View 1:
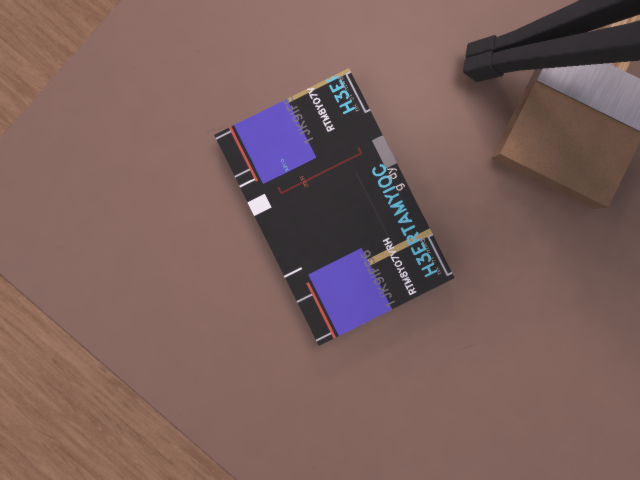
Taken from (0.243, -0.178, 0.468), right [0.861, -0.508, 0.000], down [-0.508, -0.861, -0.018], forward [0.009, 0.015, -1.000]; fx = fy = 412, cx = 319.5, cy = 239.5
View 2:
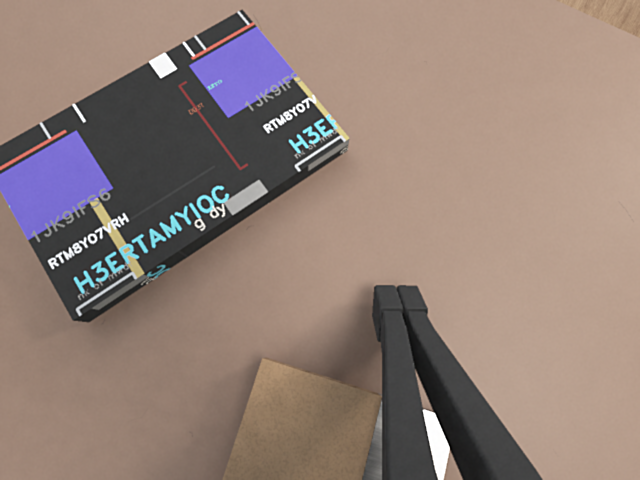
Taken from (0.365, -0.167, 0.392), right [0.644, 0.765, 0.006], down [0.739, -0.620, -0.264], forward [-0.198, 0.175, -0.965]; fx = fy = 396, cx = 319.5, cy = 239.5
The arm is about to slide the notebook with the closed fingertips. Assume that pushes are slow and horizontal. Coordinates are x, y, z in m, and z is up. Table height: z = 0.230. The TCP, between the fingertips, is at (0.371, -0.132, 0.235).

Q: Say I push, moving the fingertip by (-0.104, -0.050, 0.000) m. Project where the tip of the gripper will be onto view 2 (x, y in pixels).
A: (141, 189)

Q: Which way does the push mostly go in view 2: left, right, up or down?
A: left

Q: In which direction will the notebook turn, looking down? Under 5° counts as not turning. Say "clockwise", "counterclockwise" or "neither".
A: clockwise

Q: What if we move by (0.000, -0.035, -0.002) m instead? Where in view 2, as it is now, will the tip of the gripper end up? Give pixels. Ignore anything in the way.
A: (327, 360)

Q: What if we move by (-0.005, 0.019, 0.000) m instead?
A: (420, 261)
